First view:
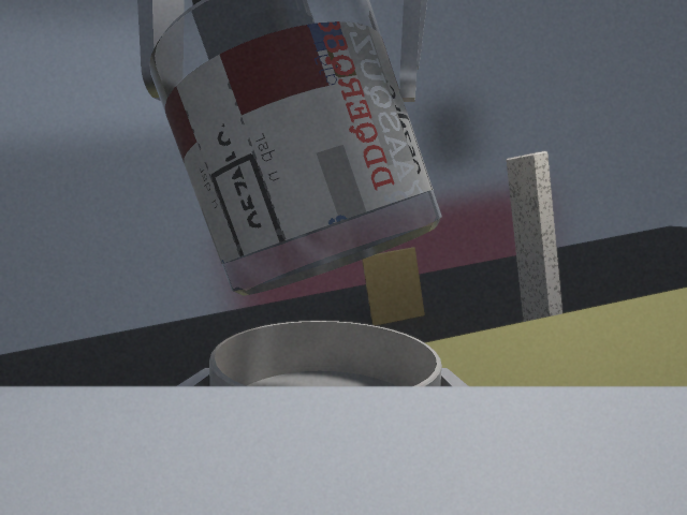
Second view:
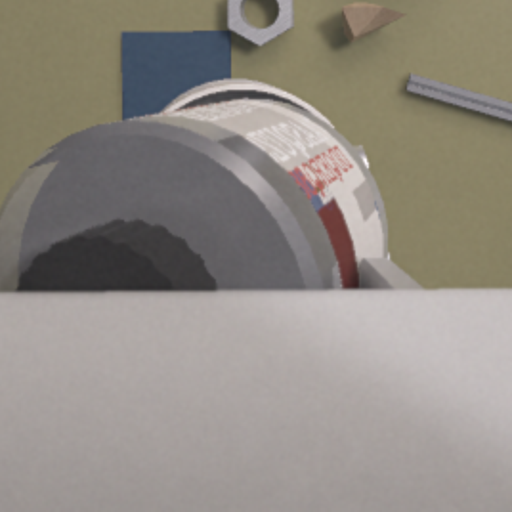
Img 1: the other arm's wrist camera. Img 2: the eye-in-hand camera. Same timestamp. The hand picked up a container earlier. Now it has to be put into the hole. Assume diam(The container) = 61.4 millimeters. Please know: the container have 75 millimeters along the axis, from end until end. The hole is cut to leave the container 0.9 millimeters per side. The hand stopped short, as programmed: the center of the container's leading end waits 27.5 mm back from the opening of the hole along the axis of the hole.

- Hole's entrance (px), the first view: x=327, y=351
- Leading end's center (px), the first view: x=338, y=258
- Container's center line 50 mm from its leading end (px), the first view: x=278, y=89
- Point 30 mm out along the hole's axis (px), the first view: x=330, y=249
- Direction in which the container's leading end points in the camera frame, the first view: [0.33, 0.94, 0.07]
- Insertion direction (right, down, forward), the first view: [-0.04, 0.99, 0.13]
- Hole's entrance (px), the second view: x=241, y=205
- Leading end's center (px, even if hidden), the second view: x=257, y=228
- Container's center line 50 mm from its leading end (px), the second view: x=169, y=290
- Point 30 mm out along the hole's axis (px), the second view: x=247, y=231
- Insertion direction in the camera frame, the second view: [-0.03, 0.00, 1.00]
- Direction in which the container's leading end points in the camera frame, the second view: [0.34, 0.00, 0.94]
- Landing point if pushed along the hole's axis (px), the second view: x=250, y=205
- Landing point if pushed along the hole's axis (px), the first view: x=335, y=351
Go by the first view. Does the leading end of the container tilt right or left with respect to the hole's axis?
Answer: Right
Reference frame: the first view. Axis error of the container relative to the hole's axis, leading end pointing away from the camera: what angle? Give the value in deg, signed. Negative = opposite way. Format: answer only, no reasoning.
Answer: -3.6
